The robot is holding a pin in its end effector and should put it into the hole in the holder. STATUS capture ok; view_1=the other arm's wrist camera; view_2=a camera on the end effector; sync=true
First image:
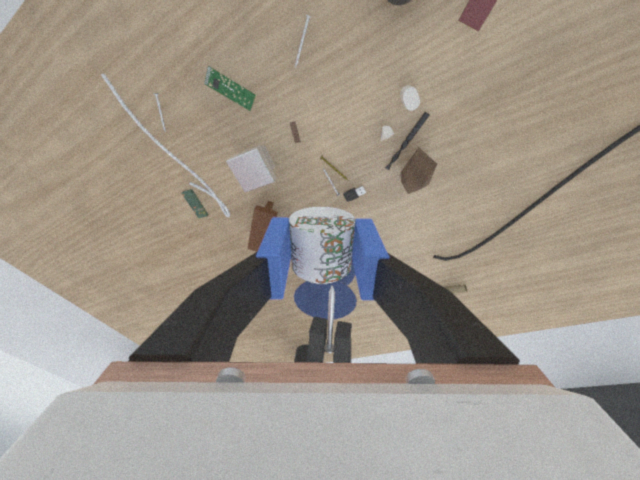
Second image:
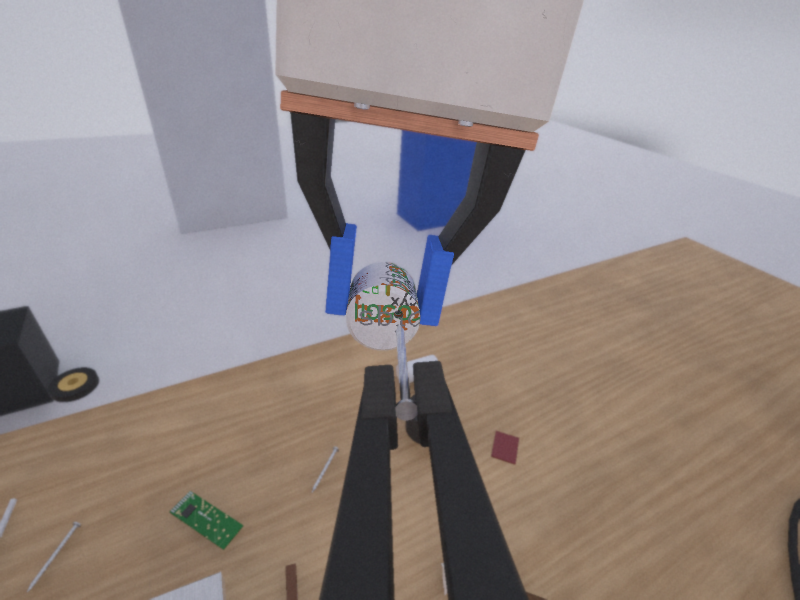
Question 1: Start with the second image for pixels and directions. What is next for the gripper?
It's lined up and straight, so guide it straight in.
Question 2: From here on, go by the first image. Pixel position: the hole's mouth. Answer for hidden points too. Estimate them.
(332, 272)
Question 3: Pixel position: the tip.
(332, 285)
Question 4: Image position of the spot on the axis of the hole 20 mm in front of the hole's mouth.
(331, 303)
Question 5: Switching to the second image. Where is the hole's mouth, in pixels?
(398, 314)
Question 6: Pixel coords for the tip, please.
(399, 324)
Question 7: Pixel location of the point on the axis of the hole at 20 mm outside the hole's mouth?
(400, 341)
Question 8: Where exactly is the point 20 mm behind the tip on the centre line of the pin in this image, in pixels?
(401, 354)
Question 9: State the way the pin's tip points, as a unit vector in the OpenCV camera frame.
[-0.04, -0.44, 0.90]
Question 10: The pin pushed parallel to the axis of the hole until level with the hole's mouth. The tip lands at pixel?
(398, 314)
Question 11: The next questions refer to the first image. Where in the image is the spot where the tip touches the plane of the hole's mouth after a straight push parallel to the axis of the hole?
(332, 272)
